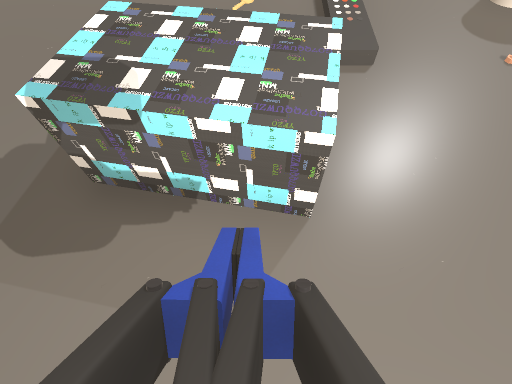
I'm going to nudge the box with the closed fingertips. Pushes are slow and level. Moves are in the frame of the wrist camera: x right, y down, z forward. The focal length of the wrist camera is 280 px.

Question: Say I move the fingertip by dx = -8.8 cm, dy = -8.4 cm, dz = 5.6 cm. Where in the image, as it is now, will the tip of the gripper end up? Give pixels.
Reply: (111, 104)

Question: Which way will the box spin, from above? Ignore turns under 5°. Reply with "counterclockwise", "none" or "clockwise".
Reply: clockwise

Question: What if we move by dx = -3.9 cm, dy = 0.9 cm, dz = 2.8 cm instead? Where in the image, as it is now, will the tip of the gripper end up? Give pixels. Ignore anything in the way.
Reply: (174, 254)

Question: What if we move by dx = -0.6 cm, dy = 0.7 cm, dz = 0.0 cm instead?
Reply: (228, 264)

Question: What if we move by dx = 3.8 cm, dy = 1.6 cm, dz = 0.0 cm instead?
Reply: (323, 283)

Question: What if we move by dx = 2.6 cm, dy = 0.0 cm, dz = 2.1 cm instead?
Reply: (292, 240)

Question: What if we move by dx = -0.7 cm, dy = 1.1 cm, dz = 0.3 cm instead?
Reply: (226, 270)

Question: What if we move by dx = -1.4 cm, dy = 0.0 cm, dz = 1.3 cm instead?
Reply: (214, 244)

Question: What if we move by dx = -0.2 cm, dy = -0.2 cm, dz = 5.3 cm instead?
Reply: (241, 228)

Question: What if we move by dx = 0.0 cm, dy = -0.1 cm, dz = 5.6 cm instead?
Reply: (245, 230)
